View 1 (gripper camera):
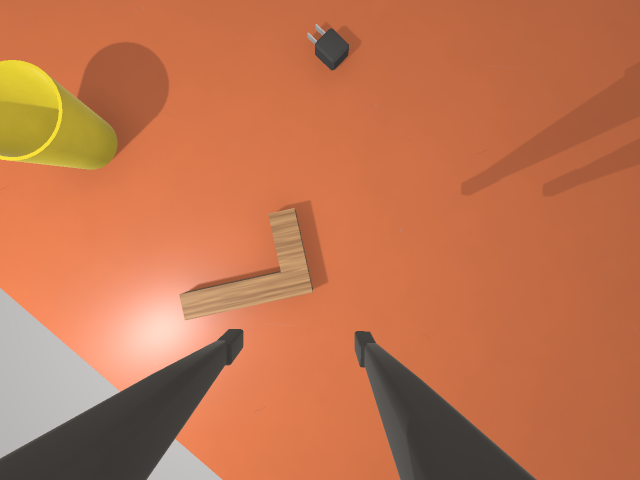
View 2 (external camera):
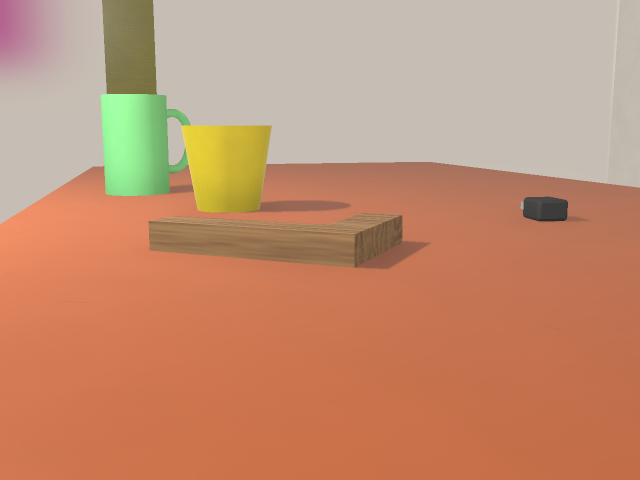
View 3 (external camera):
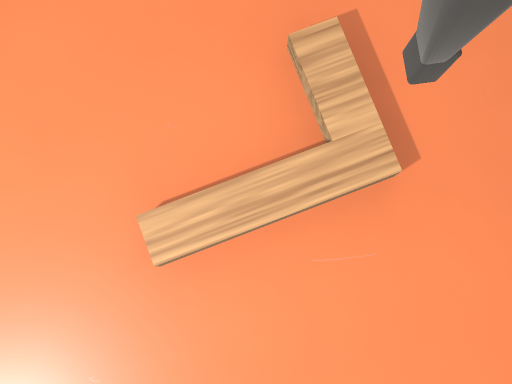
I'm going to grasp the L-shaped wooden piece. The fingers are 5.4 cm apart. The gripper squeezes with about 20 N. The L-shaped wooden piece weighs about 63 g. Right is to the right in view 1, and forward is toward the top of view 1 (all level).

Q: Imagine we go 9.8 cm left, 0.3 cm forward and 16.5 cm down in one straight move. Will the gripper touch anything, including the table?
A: Yes
